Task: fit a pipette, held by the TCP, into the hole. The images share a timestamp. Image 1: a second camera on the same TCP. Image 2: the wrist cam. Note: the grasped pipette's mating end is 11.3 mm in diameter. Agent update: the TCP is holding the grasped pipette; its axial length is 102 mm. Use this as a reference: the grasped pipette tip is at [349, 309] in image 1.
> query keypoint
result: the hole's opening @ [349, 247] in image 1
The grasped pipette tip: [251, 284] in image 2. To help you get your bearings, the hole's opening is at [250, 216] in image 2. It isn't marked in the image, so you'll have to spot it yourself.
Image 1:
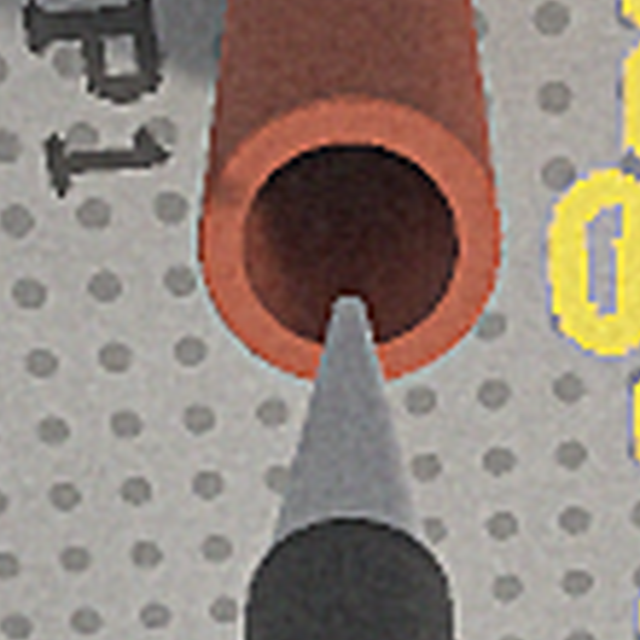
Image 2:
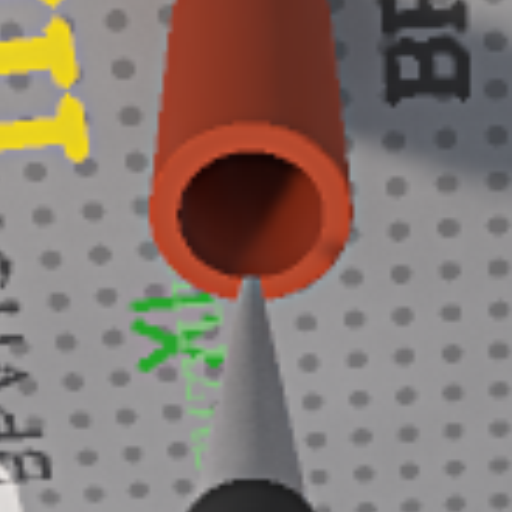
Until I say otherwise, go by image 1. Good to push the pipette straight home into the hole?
Yes. It's lined up and straight, so guide it straight in.
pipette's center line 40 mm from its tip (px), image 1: [349, 563]
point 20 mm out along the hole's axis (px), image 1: [349, 350]
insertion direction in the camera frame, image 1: [0.00, -0.57, 0.82]
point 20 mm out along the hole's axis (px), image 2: [250, 298]
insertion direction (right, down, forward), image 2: [0.00, -0.69, 0.72]
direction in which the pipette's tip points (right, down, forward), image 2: [0.00, -0.70, 0.72]
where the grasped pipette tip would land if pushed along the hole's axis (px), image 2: [251, 223]
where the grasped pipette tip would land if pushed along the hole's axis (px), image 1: [349, 235]
